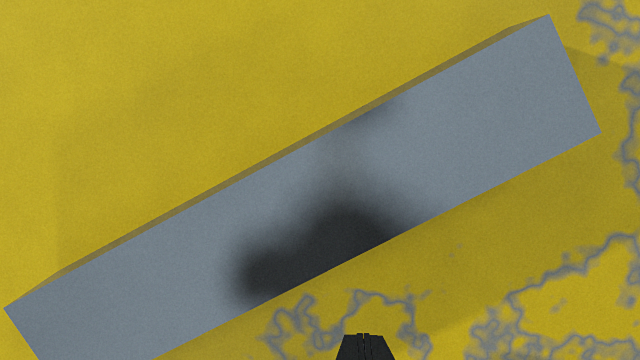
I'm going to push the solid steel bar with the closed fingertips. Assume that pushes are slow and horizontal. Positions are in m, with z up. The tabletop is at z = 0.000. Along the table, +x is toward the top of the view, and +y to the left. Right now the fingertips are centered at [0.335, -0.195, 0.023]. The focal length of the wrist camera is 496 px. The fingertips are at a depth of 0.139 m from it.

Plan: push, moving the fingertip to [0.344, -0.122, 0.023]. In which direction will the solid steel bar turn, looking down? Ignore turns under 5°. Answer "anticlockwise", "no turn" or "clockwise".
clockwise
